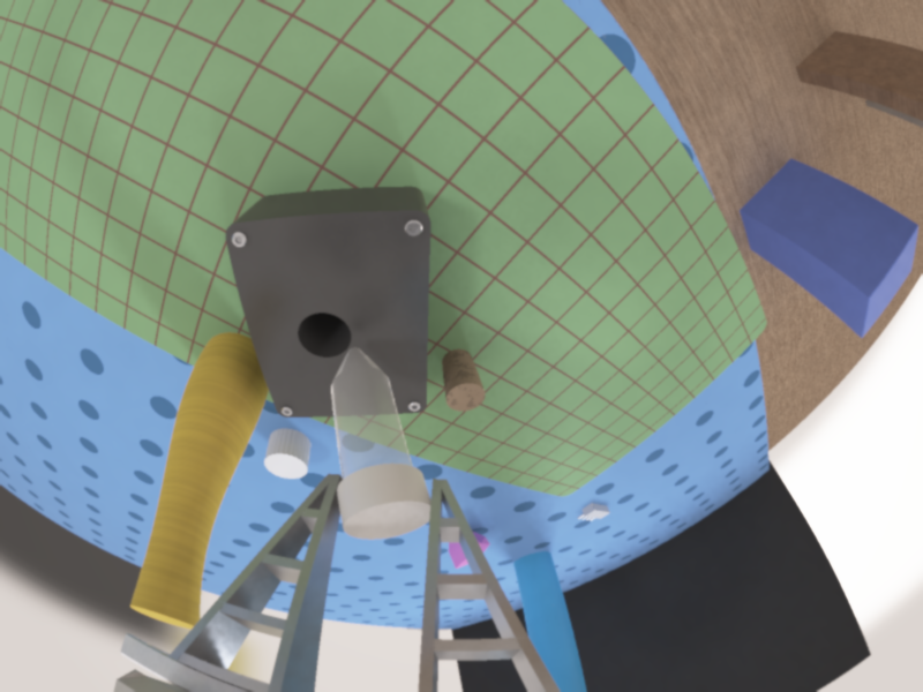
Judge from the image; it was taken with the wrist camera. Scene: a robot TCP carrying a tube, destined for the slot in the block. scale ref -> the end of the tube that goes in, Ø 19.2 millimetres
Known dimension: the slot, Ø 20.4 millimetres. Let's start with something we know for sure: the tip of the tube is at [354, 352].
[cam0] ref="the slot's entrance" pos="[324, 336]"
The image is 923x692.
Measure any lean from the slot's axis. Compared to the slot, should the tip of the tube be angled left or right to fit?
Right.
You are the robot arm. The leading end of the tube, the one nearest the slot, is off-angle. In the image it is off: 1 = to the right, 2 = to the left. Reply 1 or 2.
2
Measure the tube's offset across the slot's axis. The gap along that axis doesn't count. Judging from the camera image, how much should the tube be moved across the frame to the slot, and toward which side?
11.9 mm toward the left
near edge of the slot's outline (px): [327, 313]
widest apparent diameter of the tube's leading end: 13 px
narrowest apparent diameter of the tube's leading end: 10 px
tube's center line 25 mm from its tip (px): [363, 406]
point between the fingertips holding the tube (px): [387, 483]
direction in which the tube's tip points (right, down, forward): [-0.32, -0.64, 0.70]
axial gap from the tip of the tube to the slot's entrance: 8.1 mm
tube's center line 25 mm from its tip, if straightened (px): [349, 404]
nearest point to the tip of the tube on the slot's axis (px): [321, 349]
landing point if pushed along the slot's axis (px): [356, 338]
